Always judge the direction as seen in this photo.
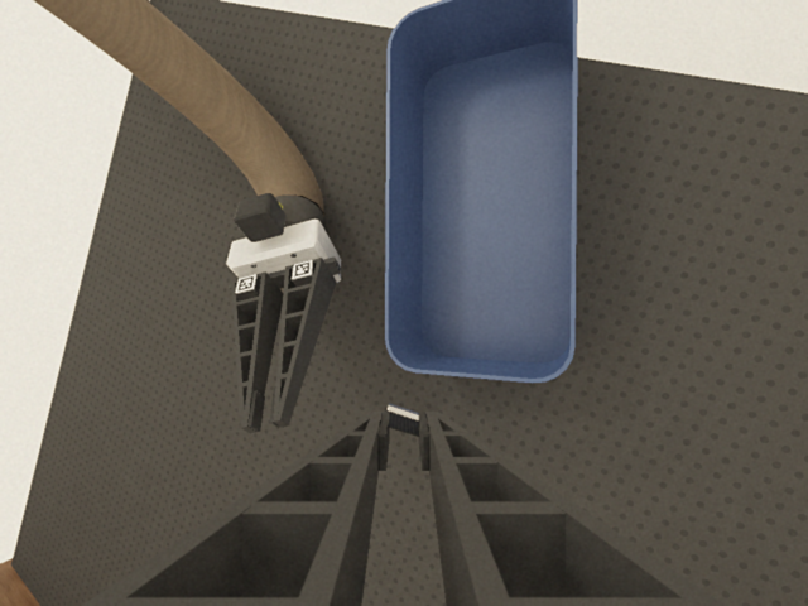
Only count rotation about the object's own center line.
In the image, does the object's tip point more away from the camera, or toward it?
away
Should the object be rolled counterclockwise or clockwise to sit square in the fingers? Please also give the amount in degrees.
18° counterclockwise
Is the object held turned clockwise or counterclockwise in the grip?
clockwise
